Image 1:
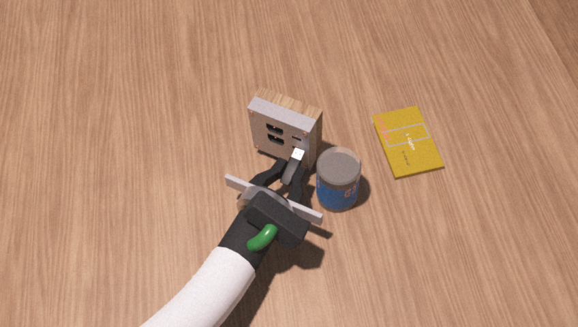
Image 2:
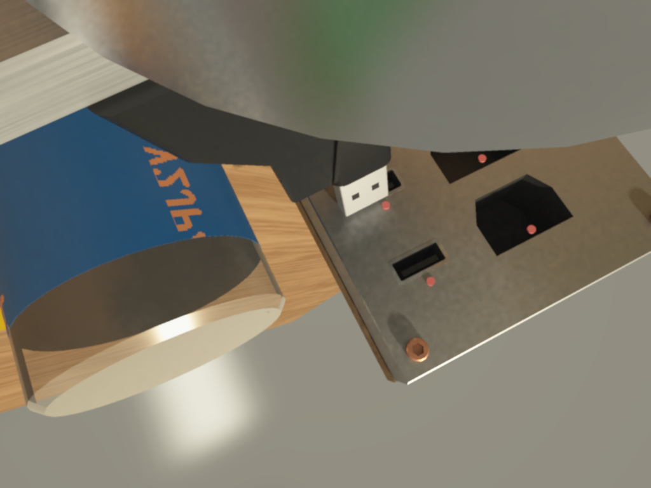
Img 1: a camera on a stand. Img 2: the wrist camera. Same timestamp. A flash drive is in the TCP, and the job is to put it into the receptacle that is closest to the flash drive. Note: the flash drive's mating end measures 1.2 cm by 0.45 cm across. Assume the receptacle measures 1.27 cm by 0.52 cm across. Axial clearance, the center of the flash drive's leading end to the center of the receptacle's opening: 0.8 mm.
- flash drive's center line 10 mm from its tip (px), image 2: (359, 172)
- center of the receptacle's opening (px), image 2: (375, 187)
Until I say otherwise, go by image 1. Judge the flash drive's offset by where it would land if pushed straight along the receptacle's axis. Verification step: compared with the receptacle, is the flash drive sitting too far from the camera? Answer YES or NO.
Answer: NO
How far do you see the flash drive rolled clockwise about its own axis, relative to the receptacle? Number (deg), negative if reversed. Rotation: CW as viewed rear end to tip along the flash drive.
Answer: -1
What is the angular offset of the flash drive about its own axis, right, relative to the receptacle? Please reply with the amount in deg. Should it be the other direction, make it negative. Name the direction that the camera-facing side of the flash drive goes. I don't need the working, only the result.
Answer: -1
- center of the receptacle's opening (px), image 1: (297, 148)
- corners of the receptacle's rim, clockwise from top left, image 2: (348, 190), (392, 169), (402, 185), (357, 207)
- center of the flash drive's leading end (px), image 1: (300, 149)
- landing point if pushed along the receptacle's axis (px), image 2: (362, 201)
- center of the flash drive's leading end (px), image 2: (363, 200)
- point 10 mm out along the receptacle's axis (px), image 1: (293, 155)
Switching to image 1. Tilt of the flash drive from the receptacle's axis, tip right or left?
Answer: left
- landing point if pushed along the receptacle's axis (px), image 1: (300, 149)
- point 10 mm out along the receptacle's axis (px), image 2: (379, 169)
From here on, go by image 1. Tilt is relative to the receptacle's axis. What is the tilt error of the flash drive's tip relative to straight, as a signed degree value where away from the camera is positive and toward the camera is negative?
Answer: -18°
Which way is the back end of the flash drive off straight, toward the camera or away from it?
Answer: Away from the camera, by 18°.
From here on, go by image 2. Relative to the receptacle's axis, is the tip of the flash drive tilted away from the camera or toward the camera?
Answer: toward
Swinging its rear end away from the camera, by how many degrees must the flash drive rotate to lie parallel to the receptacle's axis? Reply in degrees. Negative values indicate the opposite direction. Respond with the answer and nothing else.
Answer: -15
